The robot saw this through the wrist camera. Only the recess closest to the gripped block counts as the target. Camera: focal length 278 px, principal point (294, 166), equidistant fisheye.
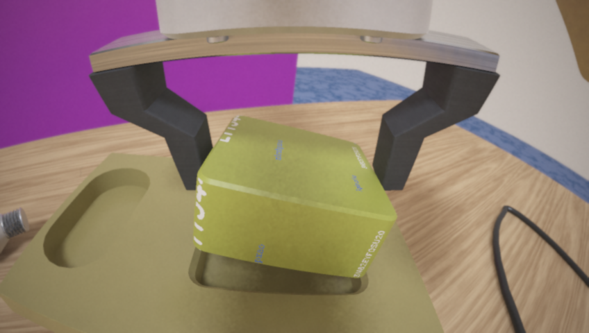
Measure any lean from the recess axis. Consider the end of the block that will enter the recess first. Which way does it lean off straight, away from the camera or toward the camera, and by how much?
Toward the camera, 3°
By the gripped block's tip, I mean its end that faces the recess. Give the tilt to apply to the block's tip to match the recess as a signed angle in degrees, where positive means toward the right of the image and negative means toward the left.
+8°
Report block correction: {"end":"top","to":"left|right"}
{"end":"top","to":"left"}
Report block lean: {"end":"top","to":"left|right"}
{"end":"top","to":"right"}
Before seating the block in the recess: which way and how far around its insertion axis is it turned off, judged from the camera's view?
clockwise 2°
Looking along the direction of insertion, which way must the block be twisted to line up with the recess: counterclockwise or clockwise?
counterclockwise
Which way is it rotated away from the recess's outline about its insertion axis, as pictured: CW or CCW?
CW
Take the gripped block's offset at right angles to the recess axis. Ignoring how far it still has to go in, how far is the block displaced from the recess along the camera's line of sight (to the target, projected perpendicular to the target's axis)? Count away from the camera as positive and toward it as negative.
+1.1 mm
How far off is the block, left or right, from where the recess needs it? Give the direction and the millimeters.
0.6 mm right
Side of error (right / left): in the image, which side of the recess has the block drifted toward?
Right
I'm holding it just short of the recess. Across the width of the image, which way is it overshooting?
To the right.
